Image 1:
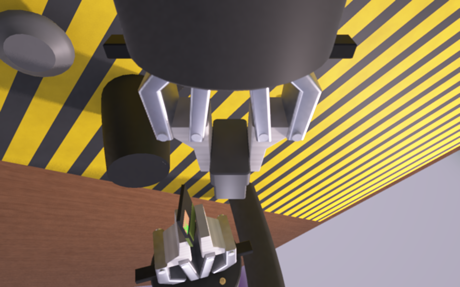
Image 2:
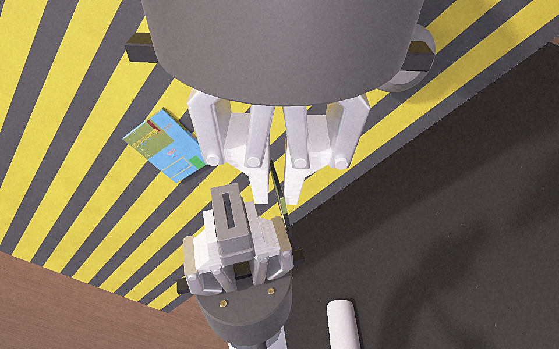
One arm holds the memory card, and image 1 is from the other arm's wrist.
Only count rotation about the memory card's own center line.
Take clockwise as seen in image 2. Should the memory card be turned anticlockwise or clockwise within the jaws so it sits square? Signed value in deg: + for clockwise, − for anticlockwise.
14.5
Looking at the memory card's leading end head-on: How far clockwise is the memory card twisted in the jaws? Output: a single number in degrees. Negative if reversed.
14.5
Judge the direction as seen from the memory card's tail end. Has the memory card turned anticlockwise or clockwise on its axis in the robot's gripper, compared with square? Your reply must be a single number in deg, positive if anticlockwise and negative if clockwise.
14.5
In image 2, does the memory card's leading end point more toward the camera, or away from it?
Away
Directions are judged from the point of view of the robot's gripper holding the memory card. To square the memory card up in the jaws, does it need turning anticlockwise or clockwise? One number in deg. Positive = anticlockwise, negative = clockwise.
-14.5
